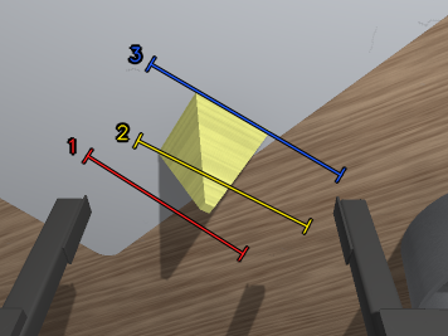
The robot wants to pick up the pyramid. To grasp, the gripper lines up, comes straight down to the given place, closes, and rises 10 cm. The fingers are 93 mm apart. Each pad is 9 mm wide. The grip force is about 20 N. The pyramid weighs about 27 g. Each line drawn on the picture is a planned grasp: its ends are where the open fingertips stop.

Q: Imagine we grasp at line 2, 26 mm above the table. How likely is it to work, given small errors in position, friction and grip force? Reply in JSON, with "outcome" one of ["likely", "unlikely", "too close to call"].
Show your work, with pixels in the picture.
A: Open fingertips: (137, 140) and (307, 226)
Way in: clear.
The fingers overlap it by 20 mm from their tips.
Width at the pads: 20 mm
Once gripped, the pads press on it about 20° from head-on.
Weight: about 27 g
Center of mass: (211, 158), 1 mm horizontally from the middle of where it's gripped
The pads can hold that.
Answer: {"outcome": "likely"}
